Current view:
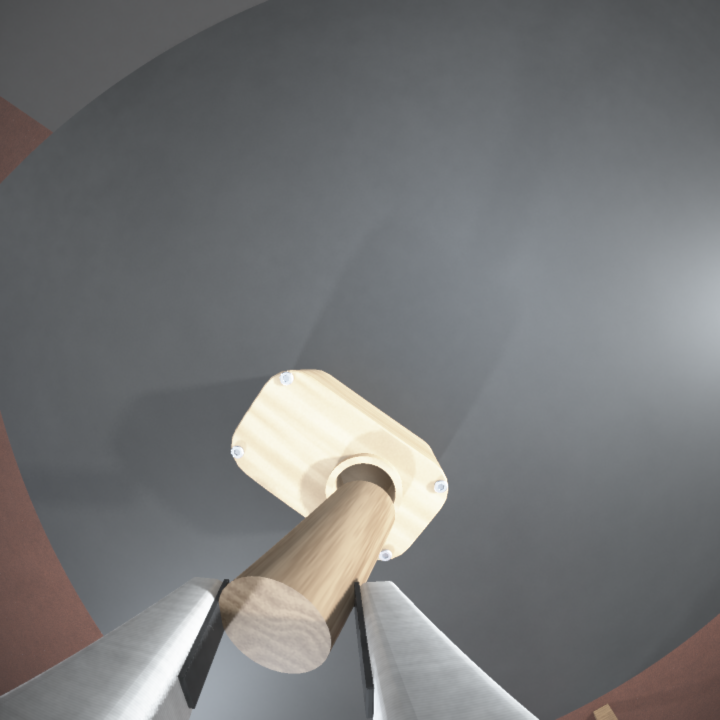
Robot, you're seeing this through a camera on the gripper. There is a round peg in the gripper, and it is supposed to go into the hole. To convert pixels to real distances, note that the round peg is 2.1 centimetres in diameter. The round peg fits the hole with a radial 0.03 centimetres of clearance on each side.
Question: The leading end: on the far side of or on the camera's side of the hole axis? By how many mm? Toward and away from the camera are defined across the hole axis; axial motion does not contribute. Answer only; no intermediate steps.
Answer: Far side, 2 mm
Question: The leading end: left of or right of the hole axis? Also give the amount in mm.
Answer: 0 mm
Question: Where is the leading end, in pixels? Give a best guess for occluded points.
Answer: (361, 512)
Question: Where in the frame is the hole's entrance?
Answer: (363, 493)
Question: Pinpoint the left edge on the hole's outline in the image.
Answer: (332, 487)
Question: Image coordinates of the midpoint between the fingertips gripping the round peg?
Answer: (291, 596)
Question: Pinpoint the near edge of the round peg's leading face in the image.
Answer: (367, 481)
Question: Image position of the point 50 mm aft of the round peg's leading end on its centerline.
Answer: (299, 593)
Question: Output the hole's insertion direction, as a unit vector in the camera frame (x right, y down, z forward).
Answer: [0.07, 0.02, 1.00]
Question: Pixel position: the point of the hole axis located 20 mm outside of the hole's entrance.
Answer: (360, 514)
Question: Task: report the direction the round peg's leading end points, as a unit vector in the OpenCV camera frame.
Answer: [0.24, 0.03, 0.97]
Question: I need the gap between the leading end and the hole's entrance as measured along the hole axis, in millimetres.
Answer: 13 mm
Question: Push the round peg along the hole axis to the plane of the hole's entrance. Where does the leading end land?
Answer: (364, 498)
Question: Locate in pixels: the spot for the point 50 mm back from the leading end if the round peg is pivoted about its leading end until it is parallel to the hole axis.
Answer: (344, 602)
